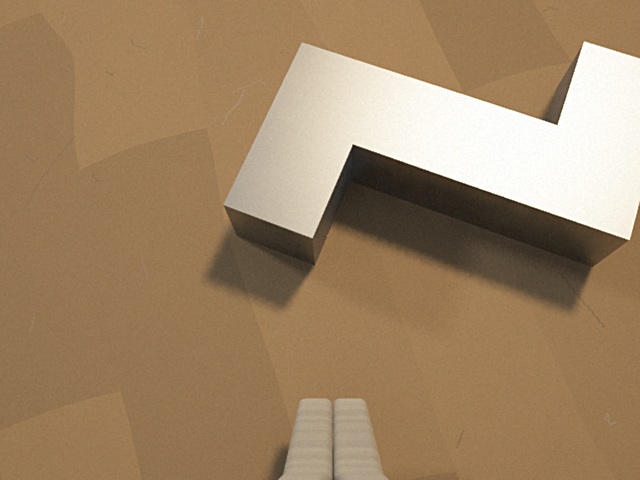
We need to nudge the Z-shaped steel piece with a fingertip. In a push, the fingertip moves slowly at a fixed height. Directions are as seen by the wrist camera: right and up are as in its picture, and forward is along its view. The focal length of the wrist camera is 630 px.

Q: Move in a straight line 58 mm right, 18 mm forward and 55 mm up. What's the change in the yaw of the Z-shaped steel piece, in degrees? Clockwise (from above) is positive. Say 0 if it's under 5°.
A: -18

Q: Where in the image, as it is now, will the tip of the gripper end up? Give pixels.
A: (561, 199)

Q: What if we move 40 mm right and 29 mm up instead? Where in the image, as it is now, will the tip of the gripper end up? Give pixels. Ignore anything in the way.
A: (512, 307)
